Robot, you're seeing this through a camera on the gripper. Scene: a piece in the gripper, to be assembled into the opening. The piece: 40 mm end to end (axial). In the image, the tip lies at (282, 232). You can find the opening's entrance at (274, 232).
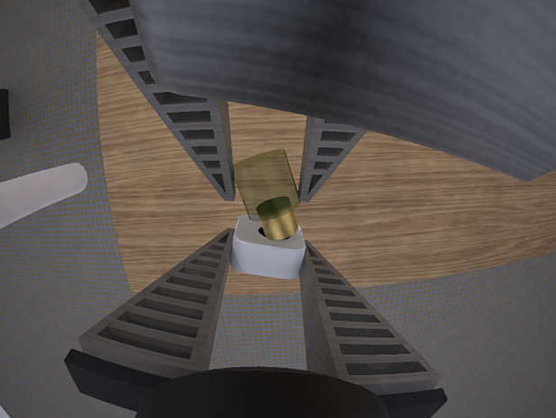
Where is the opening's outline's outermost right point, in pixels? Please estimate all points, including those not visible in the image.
(290, 235)

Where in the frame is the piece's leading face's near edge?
(281, 239)

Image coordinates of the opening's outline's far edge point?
(275, 226)

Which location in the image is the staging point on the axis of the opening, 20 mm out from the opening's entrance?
(281, 197)

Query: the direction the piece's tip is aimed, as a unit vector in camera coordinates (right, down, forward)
[0.30, 0.91, 0.30]

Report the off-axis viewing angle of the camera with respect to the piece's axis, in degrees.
67°

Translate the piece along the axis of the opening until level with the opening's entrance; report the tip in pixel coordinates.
(280, 239)

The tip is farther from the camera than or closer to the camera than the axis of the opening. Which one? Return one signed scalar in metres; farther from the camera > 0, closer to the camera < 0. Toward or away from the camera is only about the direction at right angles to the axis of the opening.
-0.007

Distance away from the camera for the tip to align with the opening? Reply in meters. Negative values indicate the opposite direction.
0.007

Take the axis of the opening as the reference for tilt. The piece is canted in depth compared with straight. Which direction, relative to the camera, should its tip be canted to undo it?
Toward the camera

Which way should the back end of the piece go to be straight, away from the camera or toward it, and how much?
Away from the camera, 4 degrees.

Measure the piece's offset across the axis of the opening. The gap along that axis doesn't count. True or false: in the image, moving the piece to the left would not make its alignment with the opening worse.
True

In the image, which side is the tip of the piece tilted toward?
Right
